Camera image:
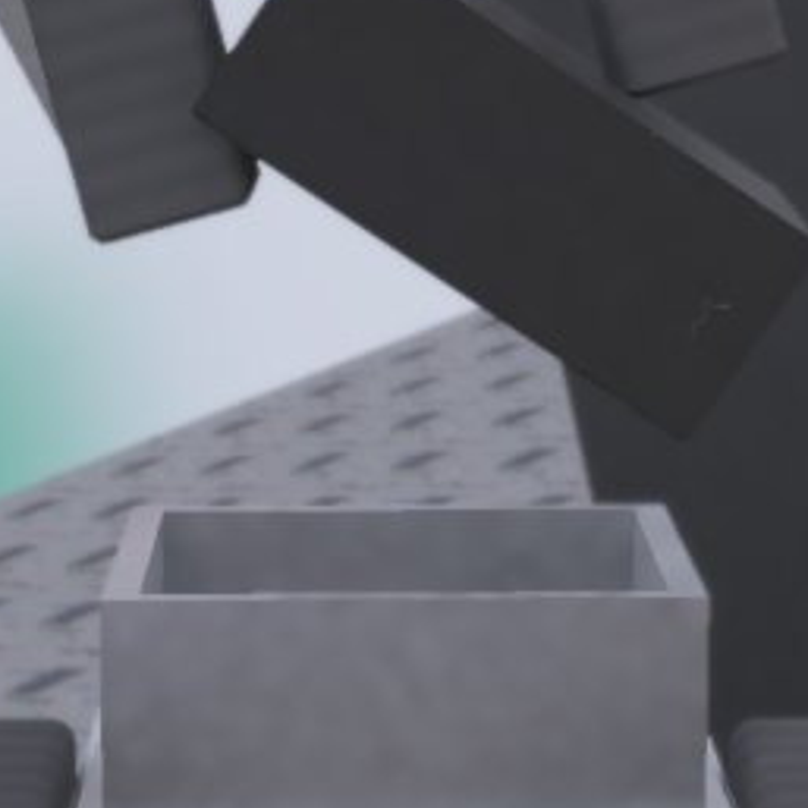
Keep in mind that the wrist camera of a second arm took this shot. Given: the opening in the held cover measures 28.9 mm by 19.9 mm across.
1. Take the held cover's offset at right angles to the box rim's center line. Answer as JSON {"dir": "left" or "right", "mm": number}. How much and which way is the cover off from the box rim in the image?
{"dir": "right", "mm": 2.0}
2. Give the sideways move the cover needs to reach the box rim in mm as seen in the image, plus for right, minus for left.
-2.0 mm
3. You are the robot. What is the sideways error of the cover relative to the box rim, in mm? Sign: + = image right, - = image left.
+2.0 mm
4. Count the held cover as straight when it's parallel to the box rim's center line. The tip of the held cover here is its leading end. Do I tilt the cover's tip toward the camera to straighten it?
Yes.
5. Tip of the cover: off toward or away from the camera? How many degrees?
Away, 2°
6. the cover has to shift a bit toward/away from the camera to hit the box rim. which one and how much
toward, 19.6 mm
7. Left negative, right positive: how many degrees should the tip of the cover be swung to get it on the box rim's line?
34°
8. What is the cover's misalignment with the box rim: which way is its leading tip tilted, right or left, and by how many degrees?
Left, 34 degrees
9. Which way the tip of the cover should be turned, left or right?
It should be turned to the right.
